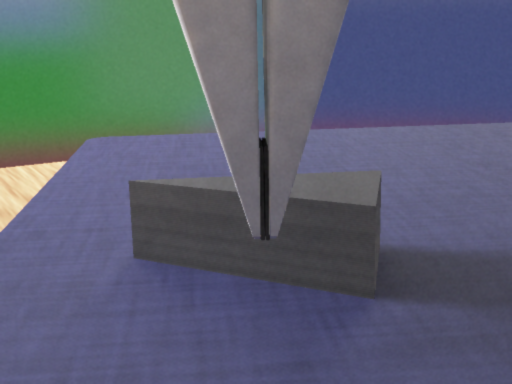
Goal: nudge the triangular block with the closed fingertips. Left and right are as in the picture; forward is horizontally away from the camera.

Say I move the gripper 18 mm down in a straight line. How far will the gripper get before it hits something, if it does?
All the way
